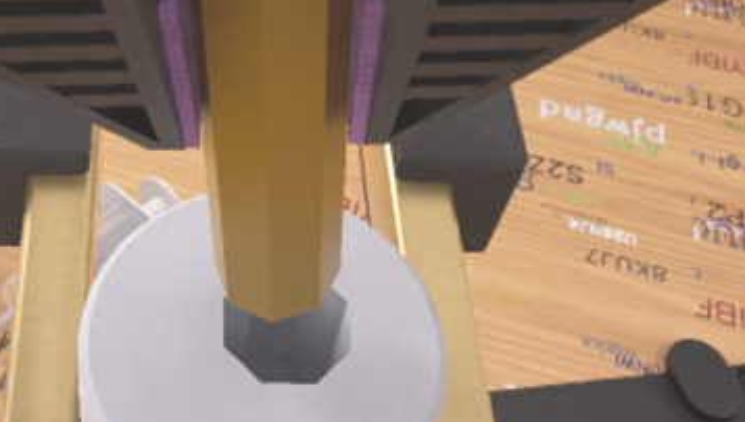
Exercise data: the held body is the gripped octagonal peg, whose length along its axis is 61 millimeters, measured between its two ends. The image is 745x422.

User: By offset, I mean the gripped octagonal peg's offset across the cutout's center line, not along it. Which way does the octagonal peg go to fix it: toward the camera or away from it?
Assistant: Toward the camera, 2.8 mm.

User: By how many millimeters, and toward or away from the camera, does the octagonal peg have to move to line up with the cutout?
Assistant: 2.8 mm toward the camera.

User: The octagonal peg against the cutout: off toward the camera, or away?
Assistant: away

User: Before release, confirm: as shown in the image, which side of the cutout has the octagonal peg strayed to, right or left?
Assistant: Left

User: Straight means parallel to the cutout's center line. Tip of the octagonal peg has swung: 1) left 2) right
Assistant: 2

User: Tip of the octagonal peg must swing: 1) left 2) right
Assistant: 1

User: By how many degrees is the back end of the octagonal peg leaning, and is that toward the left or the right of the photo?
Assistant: 7°, toward the left.
